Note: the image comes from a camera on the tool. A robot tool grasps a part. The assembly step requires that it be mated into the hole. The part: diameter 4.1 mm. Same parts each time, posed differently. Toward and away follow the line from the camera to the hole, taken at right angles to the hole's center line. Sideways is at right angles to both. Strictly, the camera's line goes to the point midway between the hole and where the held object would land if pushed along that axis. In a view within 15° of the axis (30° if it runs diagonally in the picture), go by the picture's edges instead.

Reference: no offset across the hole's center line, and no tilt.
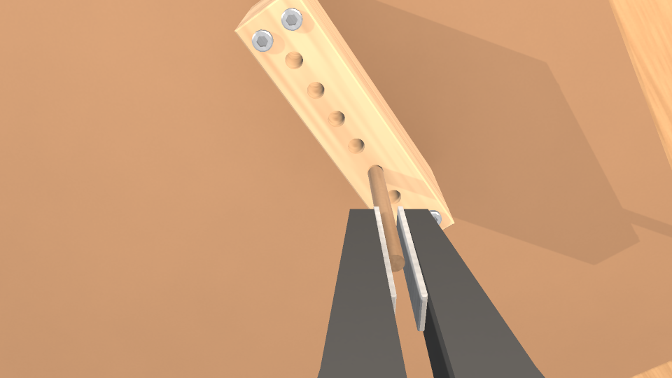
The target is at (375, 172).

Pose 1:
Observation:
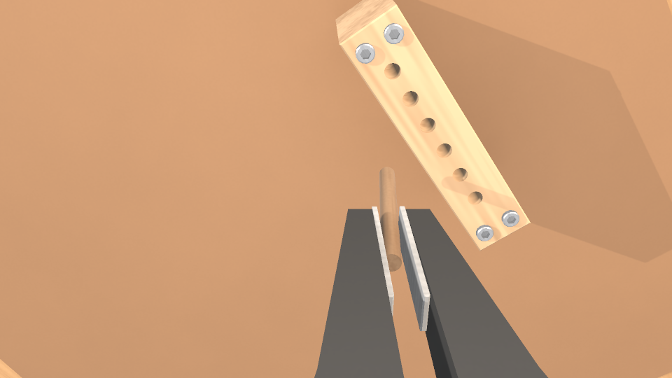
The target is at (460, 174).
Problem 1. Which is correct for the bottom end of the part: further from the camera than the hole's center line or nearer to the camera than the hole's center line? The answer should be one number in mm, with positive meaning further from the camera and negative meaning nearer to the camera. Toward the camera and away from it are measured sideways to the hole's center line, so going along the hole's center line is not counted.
-13.2
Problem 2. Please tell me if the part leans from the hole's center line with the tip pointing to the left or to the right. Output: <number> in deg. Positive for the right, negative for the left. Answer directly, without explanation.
4.4
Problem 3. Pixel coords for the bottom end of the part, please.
(386, 173)
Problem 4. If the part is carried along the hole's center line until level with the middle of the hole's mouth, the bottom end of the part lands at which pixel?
(383, 160)

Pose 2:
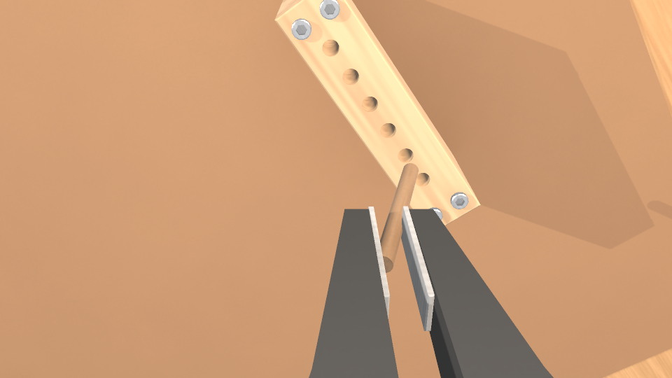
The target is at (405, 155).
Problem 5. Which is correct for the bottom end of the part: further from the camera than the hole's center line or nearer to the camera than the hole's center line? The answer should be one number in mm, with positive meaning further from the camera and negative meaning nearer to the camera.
0.0
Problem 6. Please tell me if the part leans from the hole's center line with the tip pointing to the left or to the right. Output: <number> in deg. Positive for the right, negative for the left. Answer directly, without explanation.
15.3
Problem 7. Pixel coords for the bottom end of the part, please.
(410, 170)
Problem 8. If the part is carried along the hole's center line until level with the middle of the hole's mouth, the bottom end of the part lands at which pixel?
(405, 155)
